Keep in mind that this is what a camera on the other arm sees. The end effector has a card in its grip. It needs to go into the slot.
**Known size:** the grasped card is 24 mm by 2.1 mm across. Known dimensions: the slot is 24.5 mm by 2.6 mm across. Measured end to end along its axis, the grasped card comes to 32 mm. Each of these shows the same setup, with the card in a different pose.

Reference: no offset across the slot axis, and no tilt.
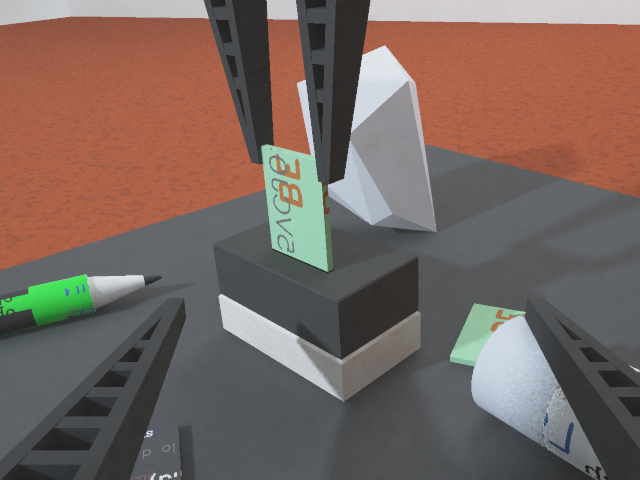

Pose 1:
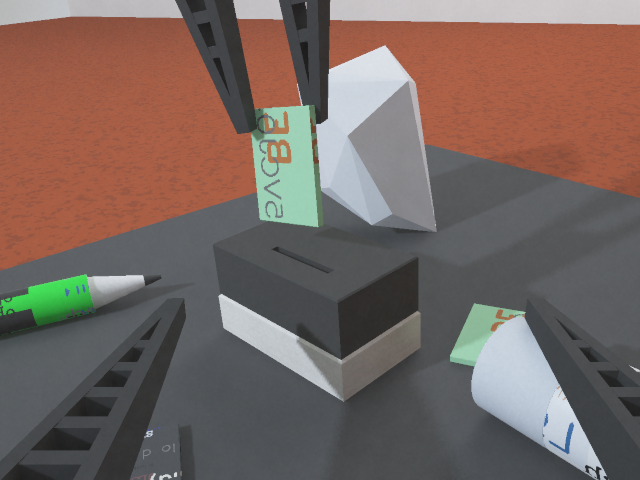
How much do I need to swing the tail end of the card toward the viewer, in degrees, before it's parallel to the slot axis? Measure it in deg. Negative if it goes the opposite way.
11.6
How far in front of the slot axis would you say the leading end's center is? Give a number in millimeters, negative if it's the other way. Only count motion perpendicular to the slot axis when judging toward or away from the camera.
-0.5
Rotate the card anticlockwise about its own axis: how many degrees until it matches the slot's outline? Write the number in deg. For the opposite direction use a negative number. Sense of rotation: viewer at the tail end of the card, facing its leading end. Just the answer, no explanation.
-3.3

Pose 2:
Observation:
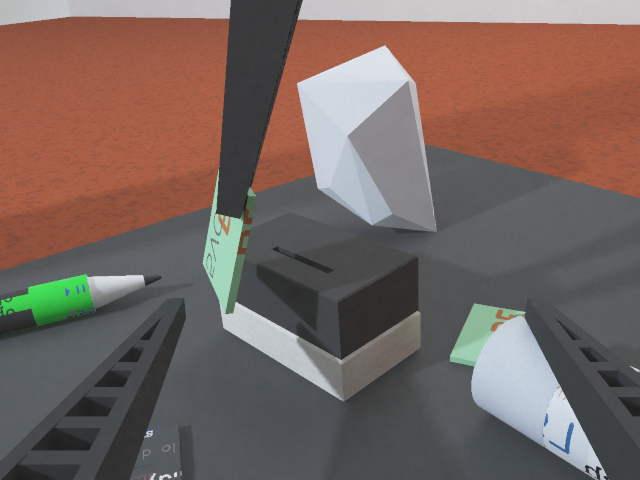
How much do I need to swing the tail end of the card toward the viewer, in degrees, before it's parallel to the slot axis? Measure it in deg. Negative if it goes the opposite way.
-3.7
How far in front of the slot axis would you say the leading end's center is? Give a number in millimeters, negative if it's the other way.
15.7
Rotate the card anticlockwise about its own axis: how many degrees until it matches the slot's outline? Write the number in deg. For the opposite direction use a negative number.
20.7
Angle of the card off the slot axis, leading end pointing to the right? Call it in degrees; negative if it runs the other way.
-16.7

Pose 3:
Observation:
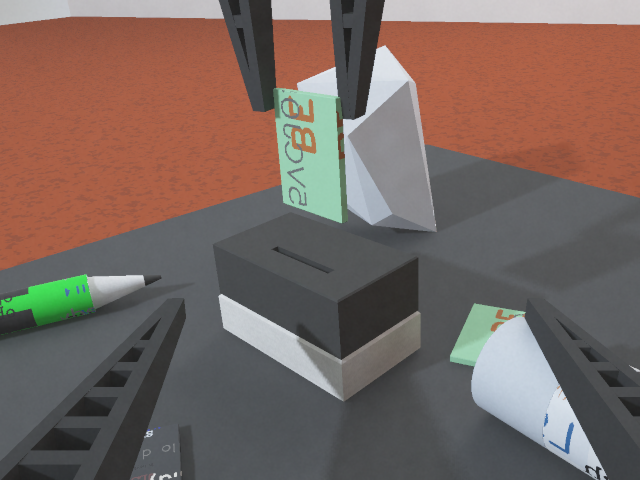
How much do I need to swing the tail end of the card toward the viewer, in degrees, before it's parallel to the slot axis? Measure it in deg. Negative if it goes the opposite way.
0.9
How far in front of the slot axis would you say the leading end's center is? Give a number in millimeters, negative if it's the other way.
5.4
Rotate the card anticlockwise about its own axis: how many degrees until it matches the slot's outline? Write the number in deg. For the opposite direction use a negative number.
1.6
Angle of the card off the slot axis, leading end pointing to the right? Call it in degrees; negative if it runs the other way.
-0.2

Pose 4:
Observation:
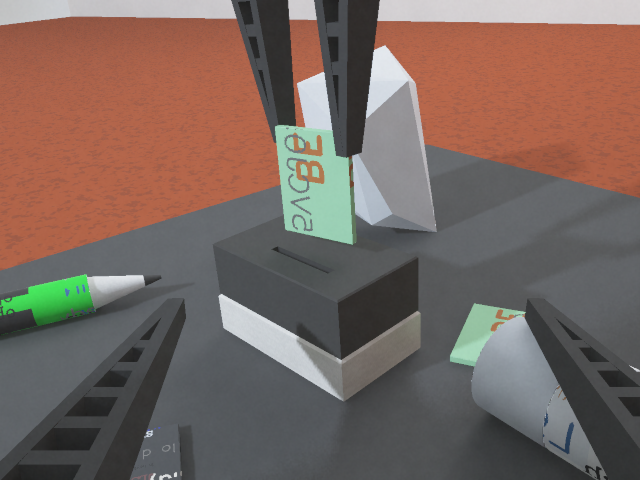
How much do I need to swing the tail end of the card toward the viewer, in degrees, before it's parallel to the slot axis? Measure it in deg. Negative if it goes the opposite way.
0.1
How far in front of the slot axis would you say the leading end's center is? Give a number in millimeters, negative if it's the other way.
-4.9
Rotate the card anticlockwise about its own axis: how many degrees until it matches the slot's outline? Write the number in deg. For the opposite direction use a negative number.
-11.9
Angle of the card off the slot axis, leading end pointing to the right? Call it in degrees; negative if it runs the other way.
0.2
